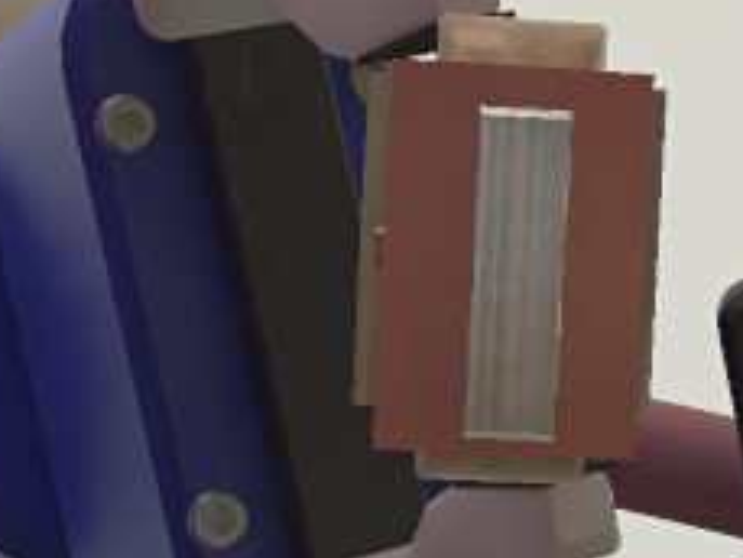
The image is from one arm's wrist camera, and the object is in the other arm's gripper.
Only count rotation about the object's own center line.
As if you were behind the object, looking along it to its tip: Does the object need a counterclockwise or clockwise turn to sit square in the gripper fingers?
clockwise
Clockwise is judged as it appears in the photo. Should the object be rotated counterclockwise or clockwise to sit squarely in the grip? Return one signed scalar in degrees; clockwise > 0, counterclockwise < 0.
-16
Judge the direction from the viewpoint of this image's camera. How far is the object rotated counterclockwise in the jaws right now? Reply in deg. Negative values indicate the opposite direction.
-16
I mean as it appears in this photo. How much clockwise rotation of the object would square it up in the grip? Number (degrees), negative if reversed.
-16
